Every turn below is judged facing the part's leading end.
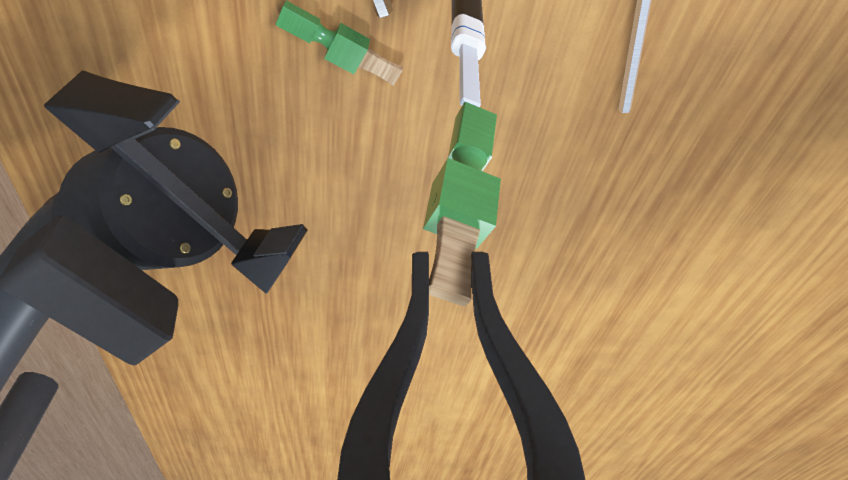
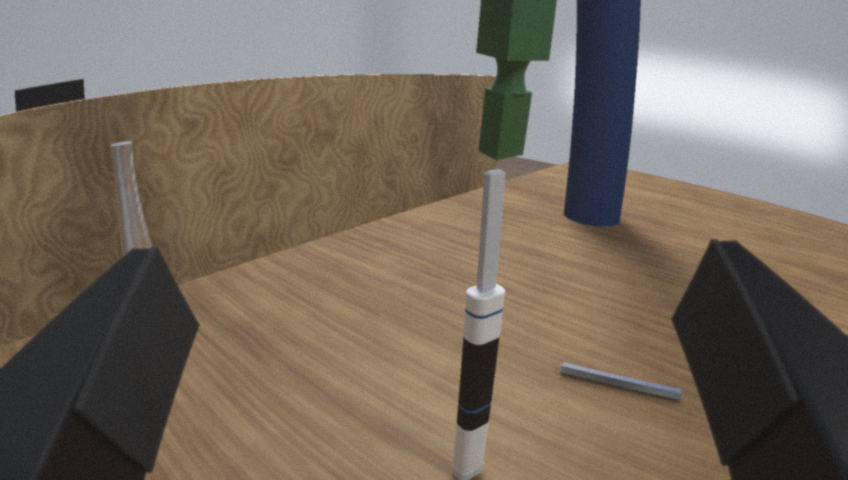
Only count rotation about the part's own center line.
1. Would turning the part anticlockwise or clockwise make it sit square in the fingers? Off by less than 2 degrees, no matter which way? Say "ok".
Clockwise
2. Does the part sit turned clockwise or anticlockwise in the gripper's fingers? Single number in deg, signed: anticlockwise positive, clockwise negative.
21
